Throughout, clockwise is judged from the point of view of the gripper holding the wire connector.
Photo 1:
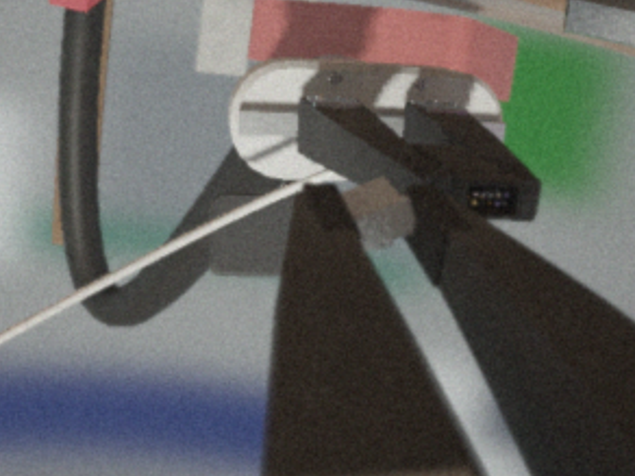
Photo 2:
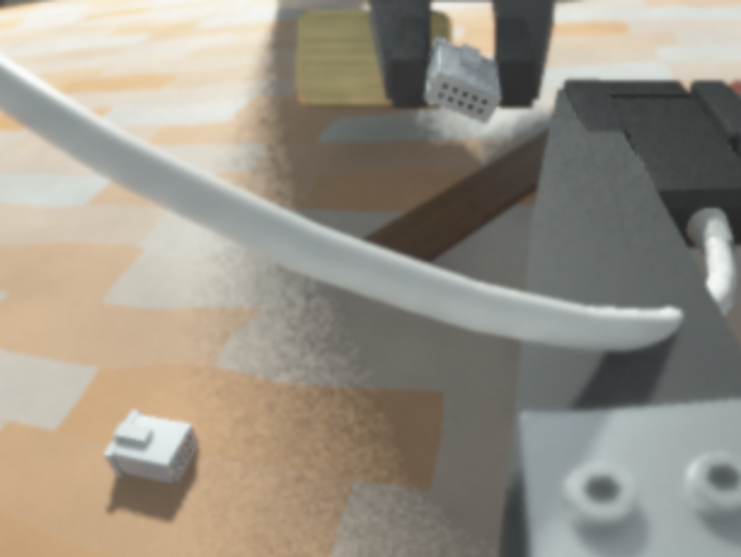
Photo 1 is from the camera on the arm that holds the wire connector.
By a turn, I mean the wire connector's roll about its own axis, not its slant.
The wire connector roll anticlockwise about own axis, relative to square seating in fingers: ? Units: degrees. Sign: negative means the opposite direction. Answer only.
23
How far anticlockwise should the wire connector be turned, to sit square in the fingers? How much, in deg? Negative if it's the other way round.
-23
